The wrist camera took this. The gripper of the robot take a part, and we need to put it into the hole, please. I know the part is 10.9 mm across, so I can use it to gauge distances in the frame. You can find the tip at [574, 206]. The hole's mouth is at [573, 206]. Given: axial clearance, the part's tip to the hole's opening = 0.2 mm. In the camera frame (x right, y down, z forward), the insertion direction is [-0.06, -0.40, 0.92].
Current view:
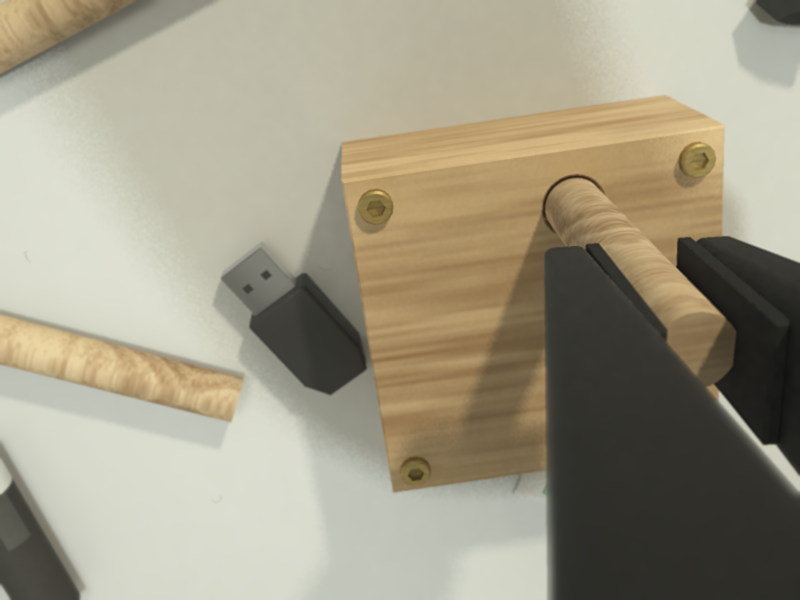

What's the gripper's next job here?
It's lined up and straight, so push it straight in.
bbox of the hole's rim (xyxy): [542, 176, 604, 235]
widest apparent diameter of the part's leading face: 59 px
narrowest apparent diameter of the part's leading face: 53 px
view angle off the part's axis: 23°
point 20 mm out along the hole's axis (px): [603, 241]
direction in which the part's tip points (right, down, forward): [-0.06, -0.40, 0.92]
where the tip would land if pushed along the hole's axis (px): [573, 206]
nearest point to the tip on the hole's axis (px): [573, 206]
